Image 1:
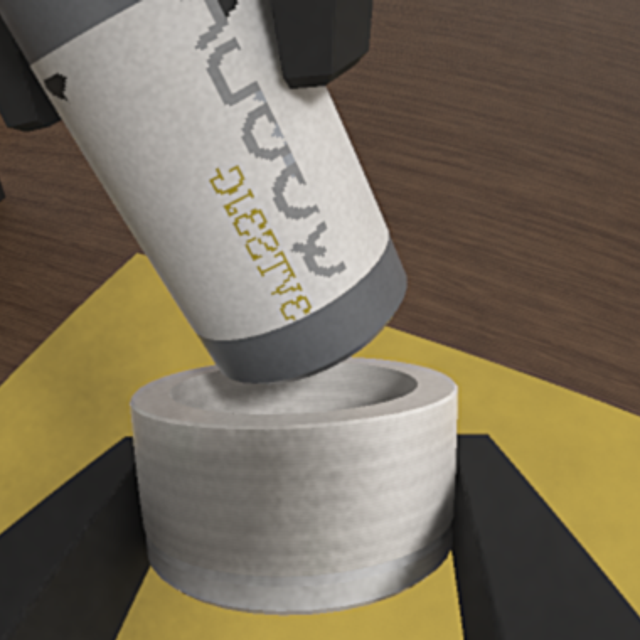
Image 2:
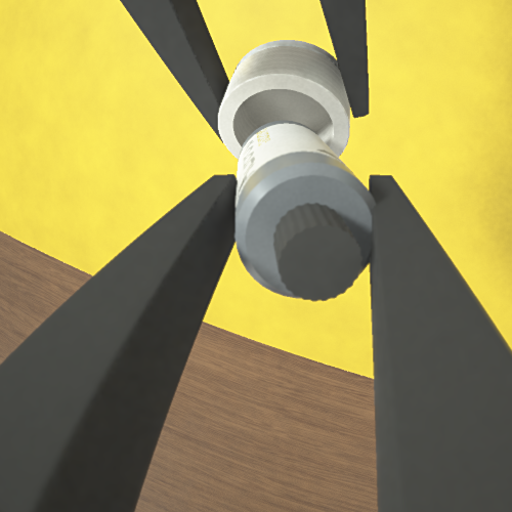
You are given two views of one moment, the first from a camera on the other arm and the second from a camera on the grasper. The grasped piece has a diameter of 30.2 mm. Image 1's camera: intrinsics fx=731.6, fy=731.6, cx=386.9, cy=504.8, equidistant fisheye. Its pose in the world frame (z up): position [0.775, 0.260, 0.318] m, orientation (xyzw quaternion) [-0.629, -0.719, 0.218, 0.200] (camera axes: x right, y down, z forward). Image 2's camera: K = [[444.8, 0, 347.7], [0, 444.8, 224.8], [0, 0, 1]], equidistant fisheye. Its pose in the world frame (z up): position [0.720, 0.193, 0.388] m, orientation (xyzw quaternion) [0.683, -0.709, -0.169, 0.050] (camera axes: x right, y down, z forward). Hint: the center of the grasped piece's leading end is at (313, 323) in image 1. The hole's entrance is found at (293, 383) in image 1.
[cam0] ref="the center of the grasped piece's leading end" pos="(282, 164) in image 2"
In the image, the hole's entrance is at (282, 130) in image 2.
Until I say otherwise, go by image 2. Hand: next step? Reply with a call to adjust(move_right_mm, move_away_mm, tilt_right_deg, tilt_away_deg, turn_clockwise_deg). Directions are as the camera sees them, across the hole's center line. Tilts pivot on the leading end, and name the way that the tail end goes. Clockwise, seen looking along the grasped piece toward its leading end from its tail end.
adjust(-1.9, -8.3, -7, 32, 0)
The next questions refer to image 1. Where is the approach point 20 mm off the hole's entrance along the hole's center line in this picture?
(289, 237)
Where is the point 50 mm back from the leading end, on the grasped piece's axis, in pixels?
(148, 10)
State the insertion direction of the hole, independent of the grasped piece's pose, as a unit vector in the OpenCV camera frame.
[0.00, 0.93, 0.36]
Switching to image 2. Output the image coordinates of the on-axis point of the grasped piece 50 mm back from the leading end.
(301, 214)
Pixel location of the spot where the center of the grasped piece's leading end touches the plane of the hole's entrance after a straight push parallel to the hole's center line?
(285, 149)
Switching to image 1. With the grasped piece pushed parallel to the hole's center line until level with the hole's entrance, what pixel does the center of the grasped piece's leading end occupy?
(314, 372)
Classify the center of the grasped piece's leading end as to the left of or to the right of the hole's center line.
Right
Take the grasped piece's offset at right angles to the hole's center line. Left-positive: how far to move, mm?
3.0 mm
